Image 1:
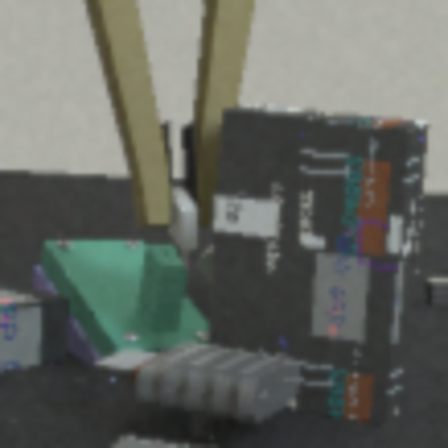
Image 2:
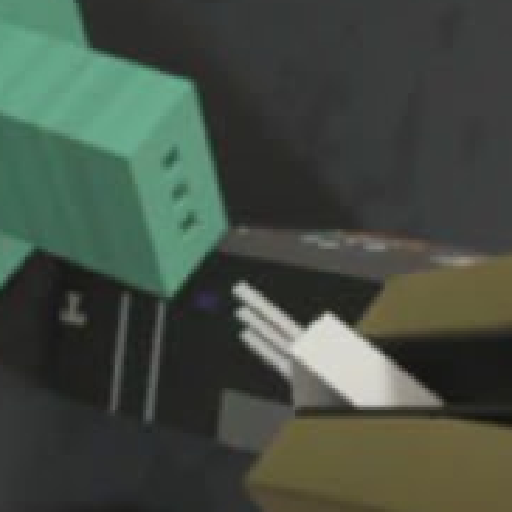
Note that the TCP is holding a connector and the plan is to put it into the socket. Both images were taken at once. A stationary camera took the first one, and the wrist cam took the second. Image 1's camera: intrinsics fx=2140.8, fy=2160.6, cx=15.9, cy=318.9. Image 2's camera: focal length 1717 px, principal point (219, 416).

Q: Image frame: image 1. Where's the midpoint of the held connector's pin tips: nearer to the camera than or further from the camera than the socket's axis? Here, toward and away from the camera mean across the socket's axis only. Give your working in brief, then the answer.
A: Image 1: tip at (183, 262), socket at (167, 254)
Image 2: tip at (241, 312), socket at (180, 194)
Let g be the gap along the axis, d the offset away from image 1's camera, and s the offset to the right in image 1
s ≈ 5.1 mm
In image 1 it looks -1.6 mm out along the axis: 0.93 g + 0.37 d = -1.6
In image 2 it looks 7.4 mm across the axis (down is positive): -0.86 d - 0.52 s = 7.4
Solving: g = 2.9 mm, d = -11.7 mm
Final answer: Nearer

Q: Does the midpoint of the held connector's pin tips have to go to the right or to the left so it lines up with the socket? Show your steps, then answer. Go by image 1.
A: Tip at (183, 262), socket at (167, 254)
Gap along the axis ≈ 3.0 mm
Pushed straight in, it lands at (181, 271)
Its miss has a component of 17.1 px to the right
Scale that way ≈ 3.35 px/mm
Offset = 17.1 / 3.35 = 5.1 mm
Final answer: Left

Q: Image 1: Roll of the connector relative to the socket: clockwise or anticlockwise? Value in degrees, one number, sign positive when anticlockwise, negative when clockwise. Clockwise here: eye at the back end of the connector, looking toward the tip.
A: +4

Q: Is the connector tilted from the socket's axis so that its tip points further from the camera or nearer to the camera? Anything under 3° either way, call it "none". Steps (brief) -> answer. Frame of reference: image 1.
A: If it were straight, the connector would be seen about 68° from end-on
It's seen about 55° from end-on
Its back end leans 68 - 55 = 13° nearer to the camera, so its tip points further from the camera
Final answer: Further

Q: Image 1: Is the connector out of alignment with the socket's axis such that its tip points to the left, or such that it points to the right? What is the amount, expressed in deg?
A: 8° right

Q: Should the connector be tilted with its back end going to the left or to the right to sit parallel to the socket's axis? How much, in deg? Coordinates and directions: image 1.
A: 8° right

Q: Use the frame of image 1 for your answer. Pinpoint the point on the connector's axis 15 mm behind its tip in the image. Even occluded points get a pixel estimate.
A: (182, 219)

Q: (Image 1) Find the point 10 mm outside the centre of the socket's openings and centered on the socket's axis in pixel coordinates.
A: (171, 223)

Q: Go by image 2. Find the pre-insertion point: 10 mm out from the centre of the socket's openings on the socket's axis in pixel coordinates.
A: (289, 233)

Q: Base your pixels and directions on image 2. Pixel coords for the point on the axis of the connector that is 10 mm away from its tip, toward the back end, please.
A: (329, 383)

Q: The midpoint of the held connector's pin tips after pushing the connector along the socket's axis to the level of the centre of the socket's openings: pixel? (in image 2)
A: (211, 301)
